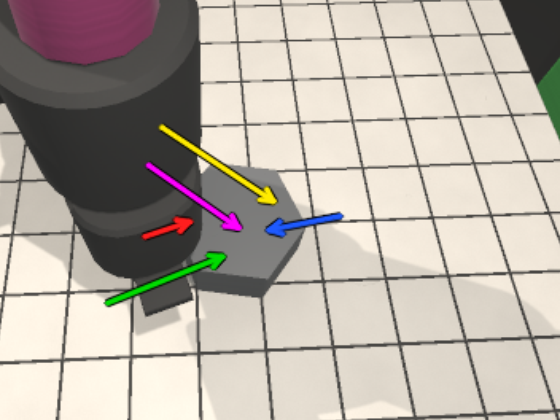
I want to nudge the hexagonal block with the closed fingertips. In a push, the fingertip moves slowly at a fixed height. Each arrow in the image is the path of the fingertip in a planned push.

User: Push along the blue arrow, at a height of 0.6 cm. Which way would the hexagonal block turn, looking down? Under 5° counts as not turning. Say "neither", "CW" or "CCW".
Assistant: neither
